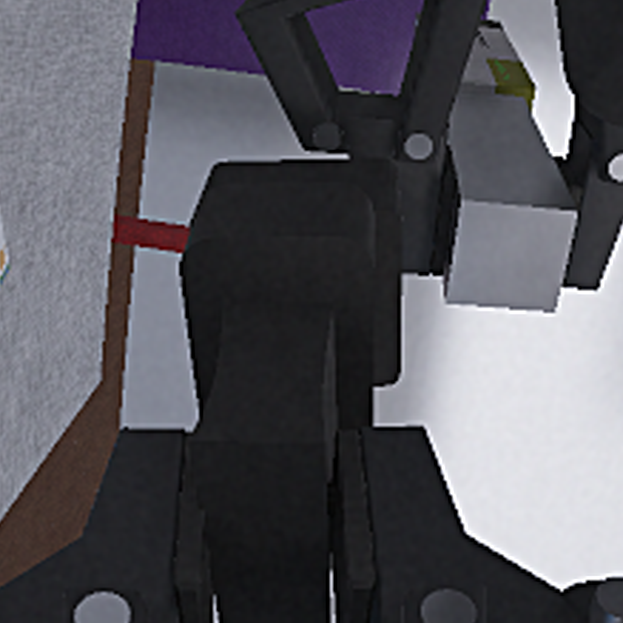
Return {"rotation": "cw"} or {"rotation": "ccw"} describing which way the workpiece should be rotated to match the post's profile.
{"rotation": "cw"}
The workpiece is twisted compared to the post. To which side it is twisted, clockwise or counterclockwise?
Counterclockwise
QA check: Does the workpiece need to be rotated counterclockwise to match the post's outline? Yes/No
No
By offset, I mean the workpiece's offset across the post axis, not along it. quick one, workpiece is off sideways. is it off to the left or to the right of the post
to the left
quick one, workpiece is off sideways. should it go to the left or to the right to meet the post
to the right
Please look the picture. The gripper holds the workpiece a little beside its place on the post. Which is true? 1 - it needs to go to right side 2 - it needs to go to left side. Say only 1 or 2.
1
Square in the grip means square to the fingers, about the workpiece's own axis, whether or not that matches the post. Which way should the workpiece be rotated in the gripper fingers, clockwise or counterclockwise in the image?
Clockwise
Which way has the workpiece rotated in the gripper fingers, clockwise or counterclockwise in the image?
Counterclockwise
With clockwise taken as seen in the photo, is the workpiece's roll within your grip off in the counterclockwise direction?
Yes
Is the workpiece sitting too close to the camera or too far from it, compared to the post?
Too close
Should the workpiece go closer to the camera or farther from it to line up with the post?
Farther
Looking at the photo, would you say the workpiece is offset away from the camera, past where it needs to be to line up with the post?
No
